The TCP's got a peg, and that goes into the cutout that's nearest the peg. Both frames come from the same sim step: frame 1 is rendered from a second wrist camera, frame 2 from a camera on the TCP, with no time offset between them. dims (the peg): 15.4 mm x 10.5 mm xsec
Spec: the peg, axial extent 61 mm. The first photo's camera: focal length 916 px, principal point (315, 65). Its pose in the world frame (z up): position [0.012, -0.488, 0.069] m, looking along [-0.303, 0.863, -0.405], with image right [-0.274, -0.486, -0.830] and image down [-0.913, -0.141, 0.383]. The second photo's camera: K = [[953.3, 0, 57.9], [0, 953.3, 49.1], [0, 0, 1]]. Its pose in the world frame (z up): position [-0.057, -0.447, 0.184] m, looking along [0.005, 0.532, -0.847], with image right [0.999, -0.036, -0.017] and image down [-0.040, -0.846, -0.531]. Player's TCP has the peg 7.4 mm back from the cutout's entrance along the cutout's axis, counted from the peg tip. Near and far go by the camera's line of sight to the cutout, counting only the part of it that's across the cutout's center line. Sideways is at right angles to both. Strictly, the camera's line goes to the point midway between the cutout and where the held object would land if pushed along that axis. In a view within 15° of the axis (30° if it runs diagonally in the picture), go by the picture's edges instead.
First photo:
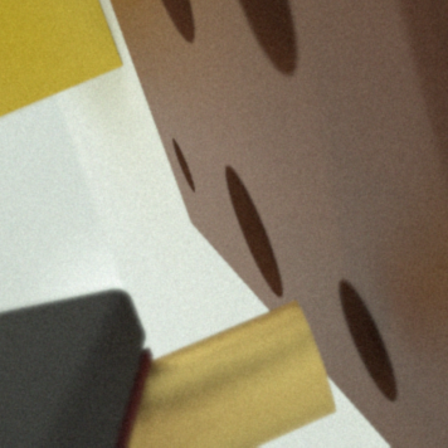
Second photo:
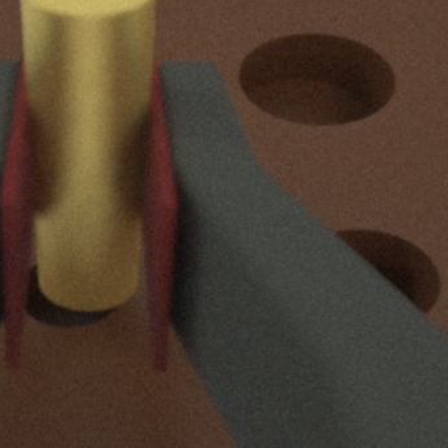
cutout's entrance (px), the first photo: (367, 340)
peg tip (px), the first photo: (315, 356)
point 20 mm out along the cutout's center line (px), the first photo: (223, 419)
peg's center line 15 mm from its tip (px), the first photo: (197, 407)
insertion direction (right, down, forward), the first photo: [0.87, -0.37, 0.33]
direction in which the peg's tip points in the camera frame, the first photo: [0.92, -0.34, 0.19]
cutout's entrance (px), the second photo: (69, 290)
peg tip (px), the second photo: (88, 281)
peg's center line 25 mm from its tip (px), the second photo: (88, 183)
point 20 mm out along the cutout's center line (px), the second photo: (68, 236)
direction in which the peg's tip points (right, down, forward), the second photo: [0.02, 0.71, 0.70]
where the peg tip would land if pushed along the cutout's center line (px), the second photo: (87, 299)
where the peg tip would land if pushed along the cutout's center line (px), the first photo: (367, 327)

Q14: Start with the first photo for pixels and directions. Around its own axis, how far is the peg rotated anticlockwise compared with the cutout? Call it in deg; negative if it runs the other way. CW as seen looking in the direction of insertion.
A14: -4

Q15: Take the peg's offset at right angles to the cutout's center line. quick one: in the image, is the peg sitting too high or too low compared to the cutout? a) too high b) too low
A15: a

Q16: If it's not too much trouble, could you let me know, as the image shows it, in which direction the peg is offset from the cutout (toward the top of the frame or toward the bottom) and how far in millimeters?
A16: Toward the top of the frame, 1.3 mm

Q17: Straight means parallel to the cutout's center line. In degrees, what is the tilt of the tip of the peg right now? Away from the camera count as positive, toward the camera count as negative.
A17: -7°

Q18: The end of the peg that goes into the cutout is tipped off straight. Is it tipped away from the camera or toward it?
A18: toward

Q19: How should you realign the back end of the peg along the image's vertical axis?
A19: Tilt it down

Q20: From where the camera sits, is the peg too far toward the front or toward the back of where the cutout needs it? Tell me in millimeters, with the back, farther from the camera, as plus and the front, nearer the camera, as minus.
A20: -3.1 mm

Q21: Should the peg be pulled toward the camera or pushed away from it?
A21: pushed
